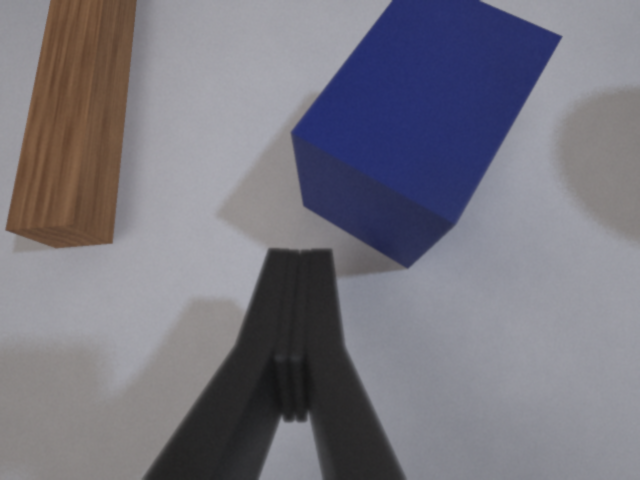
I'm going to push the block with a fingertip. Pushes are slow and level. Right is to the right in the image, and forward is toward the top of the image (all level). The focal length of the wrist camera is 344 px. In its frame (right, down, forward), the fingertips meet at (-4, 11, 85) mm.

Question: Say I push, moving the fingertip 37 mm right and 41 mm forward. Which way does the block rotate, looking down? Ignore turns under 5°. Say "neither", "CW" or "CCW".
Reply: CCW

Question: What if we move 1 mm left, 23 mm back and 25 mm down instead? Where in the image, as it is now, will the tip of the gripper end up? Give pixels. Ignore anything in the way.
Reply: (302, 375)

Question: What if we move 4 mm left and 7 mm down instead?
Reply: (289, 287)

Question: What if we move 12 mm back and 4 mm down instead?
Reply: (302, 332)

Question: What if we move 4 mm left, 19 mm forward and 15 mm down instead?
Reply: (293, 230)

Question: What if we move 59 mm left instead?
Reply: (65, 283)

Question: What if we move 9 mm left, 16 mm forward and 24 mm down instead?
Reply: (281, 248)
